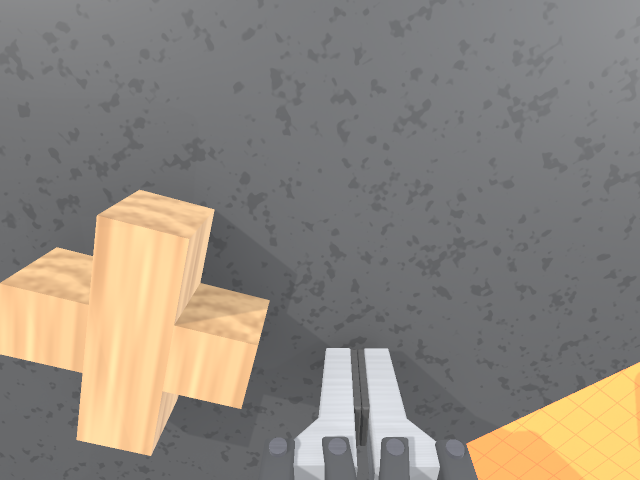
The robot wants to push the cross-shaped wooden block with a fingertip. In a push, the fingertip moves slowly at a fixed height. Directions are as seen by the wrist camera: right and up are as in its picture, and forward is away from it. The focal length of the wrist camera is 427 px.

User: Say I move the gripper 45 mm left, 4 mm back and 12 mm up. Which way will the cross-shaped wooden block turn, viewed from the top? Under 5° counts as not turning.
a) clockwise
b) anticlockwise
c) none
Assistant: c

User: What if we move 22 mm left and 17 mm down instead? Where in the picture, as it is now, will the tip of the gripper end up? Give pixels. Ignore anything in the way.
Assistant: [291, 416]
